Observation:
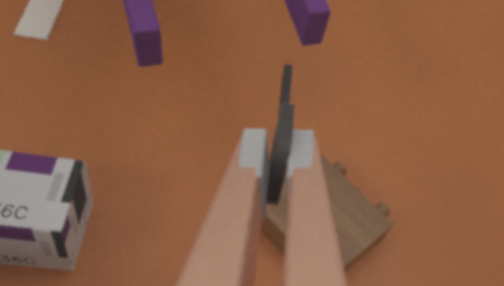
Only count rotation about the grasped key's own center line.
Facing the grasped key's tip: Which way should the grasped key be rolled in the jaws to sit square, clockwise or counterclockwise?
clockwise
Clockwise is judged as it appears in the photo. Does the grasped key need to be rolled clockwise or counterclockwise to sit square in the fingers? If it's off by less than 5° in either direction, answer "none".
counterclockwise
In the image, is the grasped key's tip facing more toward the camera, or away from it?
away
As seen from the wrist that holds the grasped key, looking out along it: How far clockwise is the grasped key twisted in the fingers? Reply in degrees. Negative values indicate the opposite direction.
12
